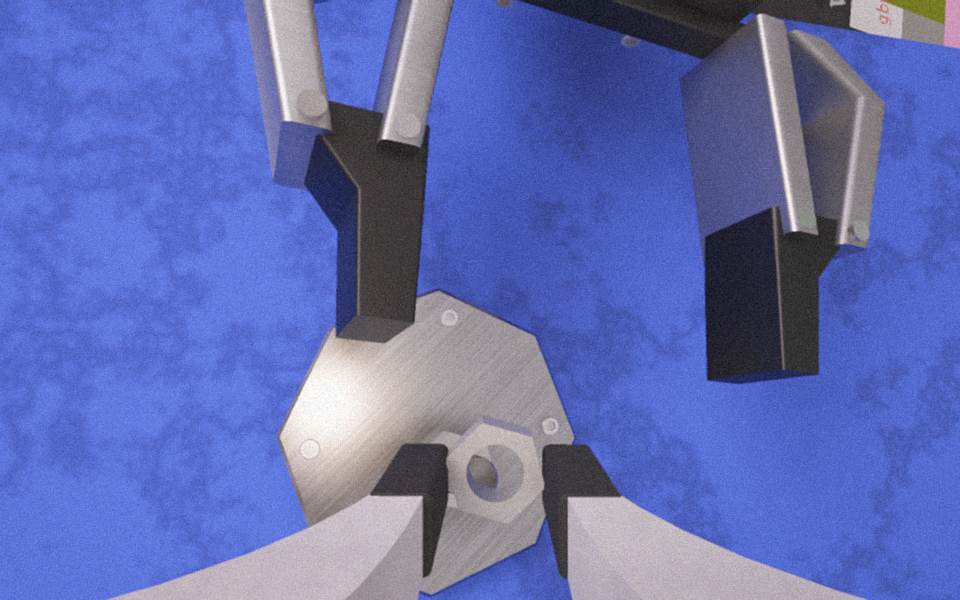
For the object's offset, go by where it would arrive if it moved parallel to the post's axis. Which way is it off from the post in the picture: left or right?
Right

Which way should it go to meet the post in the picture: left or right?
Left

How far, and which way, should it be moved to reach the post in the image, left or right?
1.3 mm left

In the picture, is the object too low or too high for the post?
It's too high in the picture.

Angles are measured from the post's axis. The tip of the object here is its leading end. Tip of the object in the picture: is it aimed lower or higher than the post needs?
higher

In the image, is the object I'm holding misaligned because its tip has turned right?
Yes
